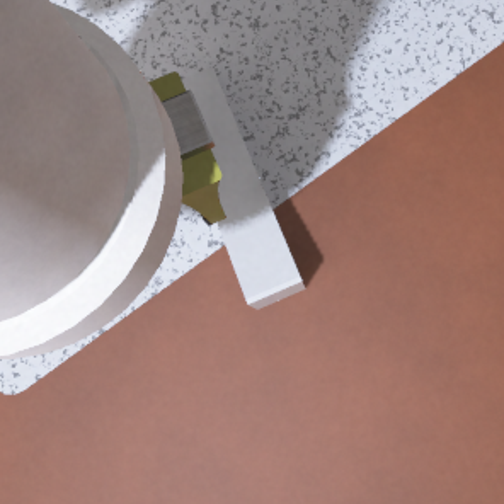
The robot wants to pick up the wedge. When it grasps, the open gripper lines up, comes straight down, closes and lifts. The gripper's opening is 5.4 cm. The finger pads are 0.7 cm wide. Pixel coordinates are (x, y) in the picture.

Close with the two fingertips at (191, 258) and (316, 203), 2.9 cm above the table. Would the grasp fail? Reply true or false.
false
